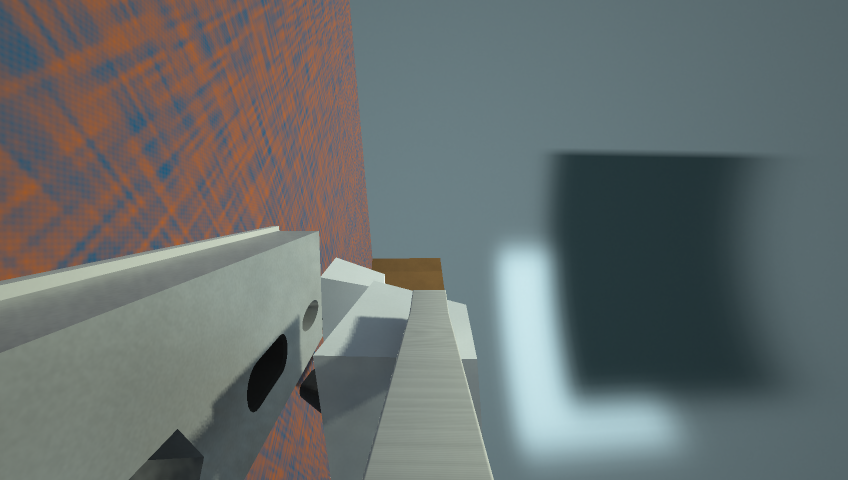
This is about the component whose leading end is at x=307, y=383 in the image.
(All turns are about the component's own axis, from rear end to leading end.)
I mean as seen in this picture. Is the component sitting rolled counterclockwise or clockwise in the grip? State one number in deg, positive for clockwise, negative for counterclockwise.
10
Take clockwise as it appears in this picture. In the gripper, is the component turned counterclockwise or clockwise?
clockwise
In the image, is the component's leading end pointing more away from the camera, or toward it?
away
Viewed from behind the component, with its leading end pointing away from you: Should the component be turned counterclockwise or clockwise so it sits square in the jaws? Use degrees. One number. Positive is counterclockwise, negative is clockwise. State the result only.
10
